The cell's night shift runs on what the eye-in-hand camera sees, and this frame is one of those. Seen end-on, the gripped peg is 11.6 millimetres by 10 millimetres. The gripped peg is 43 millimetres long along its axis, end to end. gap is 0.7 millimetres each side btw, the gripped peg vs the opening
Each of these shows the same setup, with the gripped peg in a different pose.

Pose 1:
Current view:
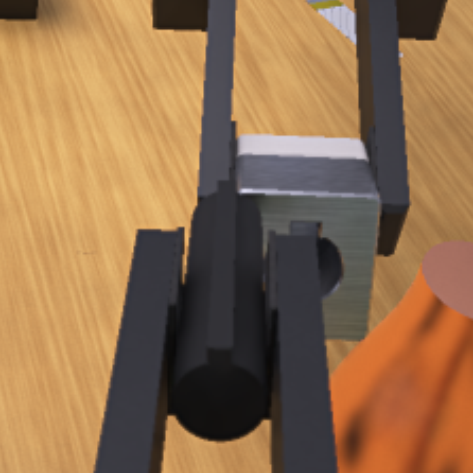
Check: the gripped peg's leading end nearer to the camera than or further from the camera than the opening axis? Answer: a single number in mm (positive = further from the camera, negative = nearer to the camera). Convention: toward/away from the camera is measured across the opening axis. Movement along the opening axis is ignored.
-9.0

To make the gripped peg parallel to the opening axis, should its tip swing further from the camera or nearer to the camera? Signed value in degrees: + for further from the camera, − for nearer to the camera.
0
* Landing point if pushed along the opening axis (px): (227, 215)

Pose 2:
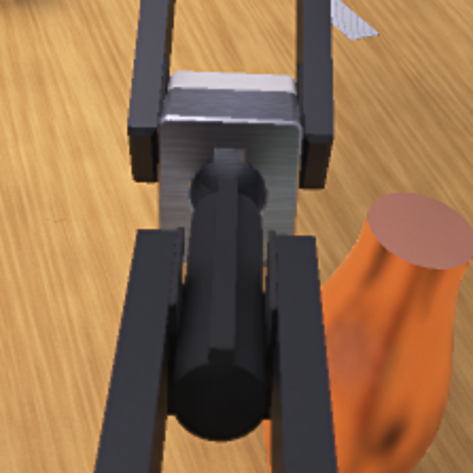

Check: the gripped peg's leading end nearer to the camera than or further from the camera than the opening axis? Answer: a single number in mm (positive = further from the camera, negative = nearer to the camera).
0.0

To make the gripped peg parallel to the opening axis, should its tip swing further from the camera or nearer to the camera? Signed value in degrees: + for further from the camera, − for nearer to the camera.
0
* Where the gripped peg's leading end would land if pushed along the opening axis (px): (227, 195)
